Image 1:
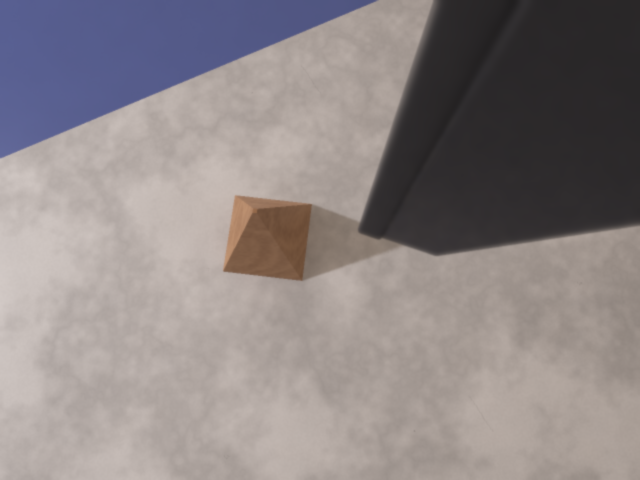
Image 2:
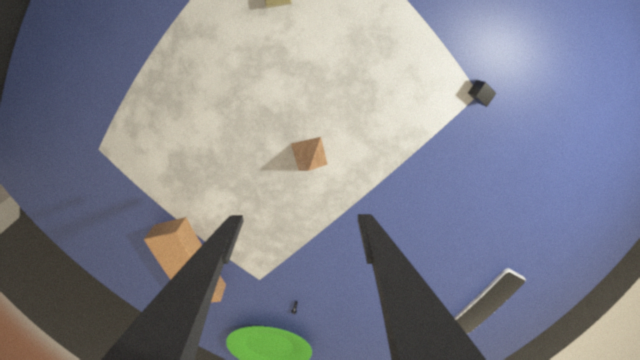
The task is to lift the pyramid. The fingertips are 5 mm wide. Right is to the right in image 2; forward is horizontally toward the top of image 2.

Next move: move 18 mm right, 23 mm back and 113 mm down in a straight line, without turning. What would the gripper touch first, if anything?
Nothing
